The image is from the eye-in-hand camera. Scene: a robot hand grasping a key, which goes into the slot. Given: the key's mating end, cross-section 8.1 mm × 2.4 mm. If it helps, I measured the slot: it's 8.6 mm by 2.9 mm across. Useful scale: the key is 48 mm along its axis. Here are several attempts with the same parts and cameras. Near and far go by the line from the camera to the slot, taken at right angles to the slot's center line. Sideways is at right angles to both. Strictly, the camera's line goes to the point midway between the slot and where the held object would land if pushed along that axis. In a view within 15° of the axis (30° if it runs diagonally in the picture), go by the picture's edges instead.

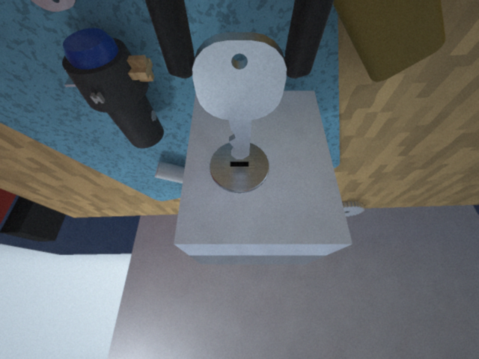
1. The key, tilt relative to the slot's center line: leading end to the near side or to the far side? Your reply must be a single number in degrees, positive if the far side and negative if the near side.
0
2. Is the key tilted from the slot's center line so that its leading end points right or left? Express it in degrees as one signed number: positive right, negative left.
0
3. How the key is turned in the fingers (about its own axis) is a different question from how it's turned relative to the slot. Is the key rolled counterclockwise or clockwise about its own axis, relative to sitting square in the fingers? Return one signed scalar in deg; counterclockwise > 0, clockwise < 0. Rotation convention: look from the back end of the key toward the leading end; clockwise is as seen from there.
0
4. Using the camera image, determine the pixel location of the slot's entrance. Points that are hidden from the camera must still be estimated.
[239, 164]
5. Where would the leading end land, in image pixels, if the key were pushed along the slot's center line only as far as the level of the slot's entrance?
[239, 164]

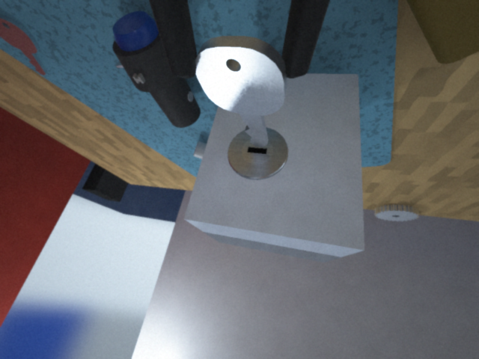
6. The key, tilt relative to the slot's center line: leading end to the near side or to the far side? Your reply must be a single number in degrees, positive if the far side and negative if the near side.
+5
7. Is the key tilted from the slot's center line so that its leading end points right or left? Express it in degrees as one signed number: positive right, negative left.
+5
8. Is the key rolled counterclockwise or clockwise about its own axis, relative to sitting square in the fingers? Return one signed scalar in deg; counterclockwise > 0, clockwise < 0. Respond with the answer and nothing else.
-16
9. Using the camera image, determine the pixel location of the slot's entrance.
[257, 150]
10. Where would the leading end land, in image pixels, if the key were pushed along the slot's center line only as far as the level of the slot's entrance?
[259, 147]

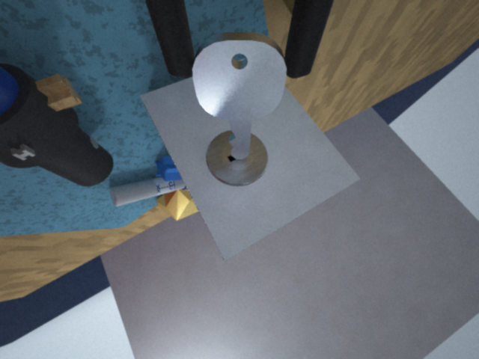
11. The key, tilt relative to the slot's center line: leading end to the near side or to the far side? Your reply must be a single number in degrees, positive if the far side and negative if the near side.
-6
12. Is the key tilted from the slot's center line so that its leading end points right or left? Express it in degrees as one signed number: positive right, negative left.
+5
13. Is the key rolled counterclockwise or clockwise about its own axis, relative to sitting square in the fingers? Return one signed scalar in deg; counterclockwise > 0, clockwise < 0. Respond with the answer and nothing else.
0
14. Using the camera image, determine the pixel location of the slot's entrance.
[237, 155]
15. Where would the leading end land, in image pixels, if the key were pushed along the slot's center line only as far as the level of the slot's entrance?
[239, 157]

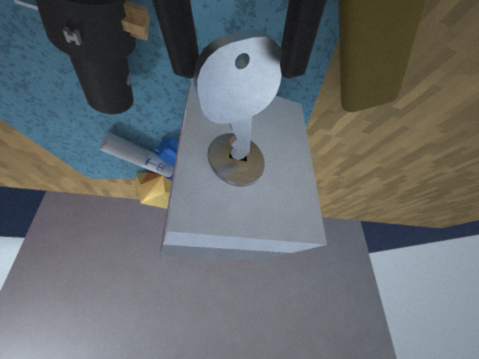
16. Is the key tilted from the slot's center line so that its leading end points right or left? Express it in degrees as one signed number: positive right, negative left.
+19
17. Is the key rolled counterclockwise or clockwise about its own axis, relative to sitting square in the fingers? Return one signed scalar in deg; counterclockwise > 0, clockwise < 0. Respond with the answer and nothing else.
+23
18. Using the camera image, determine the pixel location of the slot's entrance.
[238, 157]
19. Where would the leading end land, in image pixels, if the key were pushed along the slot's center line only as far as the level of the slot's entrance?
[236, 161]

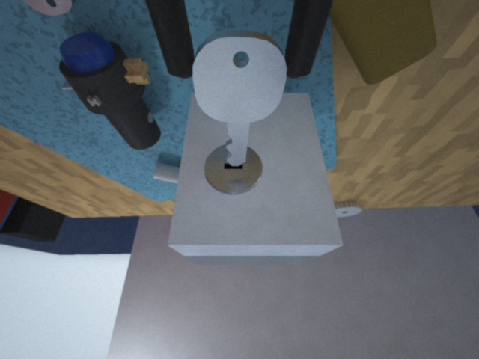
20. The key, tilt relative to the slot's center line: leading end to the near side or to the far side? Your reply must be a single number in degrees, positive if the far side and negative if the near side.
-5
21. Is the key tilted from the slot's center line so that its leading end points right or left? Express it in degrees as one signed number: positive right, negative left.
-3
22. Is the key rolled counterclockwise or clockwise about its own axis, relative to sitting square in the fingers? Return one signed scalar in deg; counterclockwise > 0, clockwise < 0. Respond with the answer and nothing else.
+2
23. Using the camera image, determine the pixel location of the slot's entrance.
[233, 166]
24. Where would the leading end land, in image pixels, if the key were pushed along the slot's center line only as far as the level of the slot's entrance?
[235, 173]

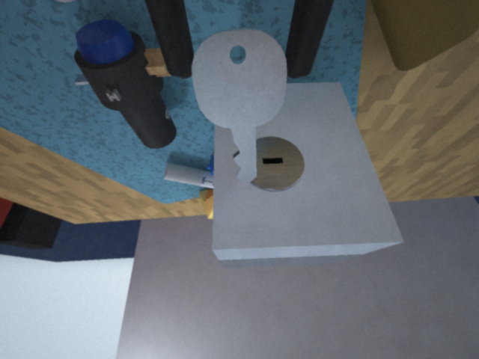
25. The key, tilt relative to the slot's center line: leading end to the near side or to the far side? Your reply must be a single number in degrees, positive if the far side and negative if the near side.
-19
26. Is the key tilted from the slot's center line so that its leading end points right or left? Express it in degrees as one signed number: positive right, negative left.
+8
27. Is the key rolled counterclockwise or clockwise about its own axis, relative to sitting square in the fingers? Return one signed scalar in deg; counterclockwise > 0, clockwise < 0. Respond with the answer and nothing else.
0
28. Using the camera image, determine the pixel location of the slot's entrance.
[272, 160]
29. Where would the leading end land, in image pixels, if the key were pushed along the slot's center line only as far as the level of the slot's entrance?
[245, 184]

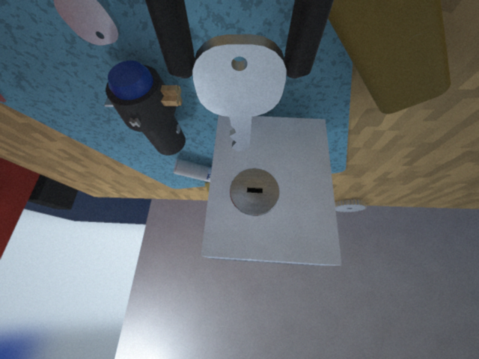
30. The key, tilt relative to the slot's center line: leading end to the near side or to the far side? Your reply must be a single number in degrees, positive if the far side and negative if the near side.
0
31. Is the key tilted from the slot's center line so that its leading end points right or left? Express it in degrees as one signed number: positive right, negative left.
0
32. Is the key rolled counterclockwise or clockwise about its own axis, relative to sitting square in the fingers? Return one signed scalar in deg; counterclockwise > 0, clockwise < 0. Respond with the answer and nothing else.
0
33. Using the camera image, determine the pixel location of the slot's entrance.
[254, 190]
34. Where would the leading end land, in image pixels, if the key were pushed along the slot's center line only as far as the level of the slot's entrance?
[240, 174]

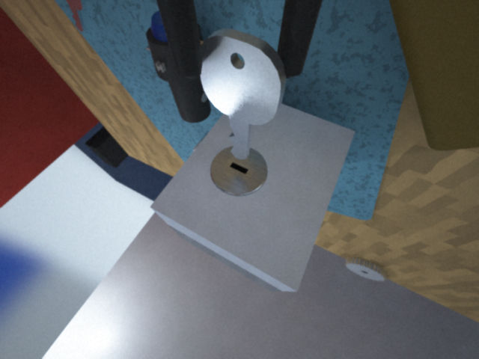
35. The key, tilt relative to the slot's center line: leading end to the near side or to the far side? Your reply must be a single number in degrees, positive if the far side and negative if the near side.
0
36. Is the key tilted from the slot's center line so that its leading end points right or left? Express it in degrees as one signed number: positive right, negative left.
0
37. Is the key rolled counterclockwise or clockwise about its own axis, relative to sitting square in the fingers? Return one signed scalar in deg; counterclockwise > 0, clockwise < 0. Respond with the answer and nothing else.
-28
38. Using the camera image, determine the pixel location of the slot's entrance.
[238, 168]
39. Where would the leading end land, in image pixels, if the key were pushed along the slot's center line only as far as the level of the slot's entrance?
[238, 168]
